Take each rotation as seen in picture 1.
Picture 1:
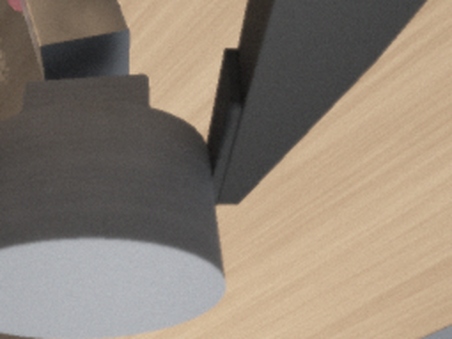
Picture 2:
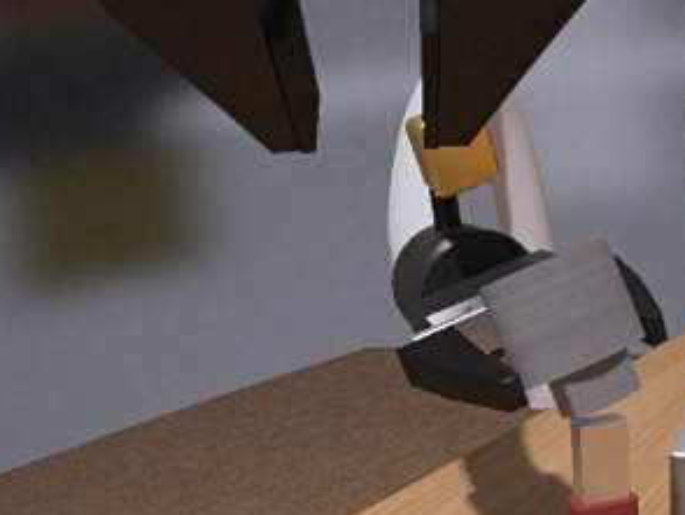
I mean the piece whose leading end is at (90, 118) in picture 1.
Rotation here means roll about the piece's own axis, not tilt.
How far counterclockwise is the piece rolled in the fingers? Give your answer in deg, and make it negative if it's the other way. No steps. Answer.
2
